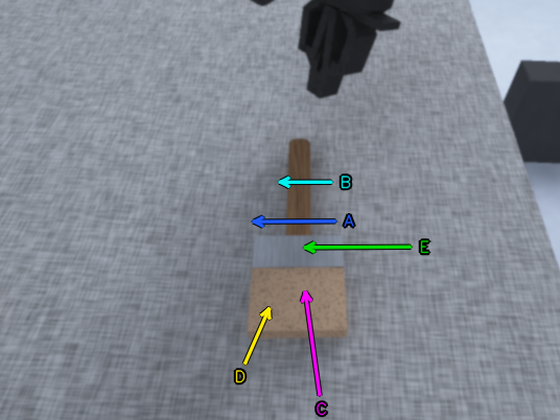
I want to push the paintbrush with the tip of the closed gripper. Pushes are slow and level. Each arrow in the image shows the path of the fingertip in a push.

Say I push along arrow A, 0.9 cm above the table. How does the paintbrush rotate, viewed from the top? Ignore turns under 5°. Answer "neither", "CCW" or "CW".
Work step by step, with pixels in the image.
The push goes from (334, 221) to (254, 221).
In the image, it goes mostly left.
The center of mass is at (298, 248).
The push's line passes above the center of mass.
Pushing left, above the center of mass, turns it counterclockwise.
Answer: CCW
